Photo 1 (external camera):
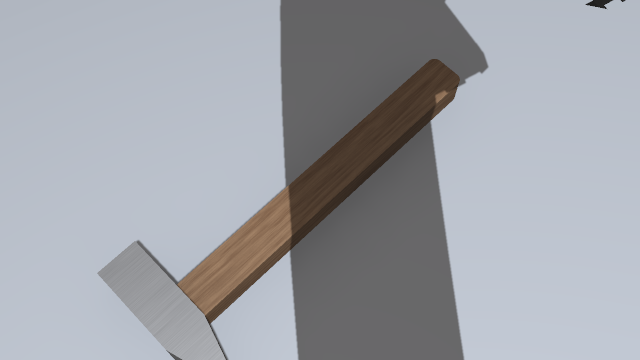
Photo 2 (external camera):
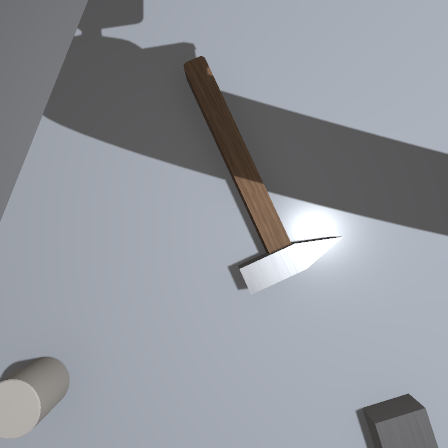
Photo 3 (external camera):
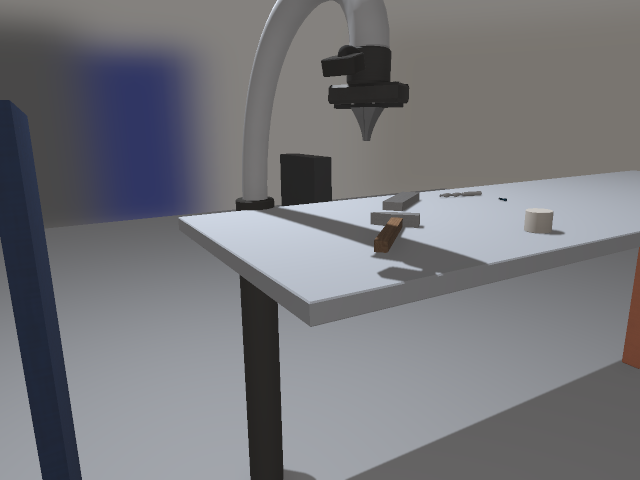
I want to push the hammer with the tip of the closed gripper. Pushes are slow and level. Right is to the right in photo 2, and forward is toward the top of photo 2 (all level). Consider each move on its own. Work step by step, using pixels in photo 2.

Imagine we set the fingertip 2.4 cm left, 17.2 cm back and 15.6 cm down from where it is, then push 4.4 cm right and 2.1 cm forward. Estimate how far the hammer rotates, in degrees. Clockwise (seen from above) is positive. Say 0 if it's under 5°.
Center of mass: (275, 249)
Path: (216, 275) to (264, 252)
Looking along the push, its line passes 0.2 cm left of the center of mass.
That leaves almost no lever to turn it.
Answer: 0

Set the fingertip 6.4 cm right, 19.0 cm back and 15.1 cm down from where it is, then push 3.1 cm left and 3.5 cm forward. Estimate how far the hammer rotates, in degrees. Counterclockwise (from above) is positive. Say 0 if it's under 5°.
Center of mass: (275, 249)
Path: (314, 296) to (280, 256)
Looking along the push, its line passes 0.2 cm left of the center of mass.
That leaves almost no lever to turn it.
Answer: 0

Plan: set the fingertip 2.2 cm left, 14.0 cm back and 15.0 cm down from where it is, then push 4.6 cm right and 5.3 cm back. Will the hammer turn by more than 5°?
Center of mass: (275, 249)
Path: (218, 239) to (269, 299)
Looking along the push, its line passes 3.4 cm right of the center of mass.
Pushing on the right turns it counterclockwise.
Answer: Yes.
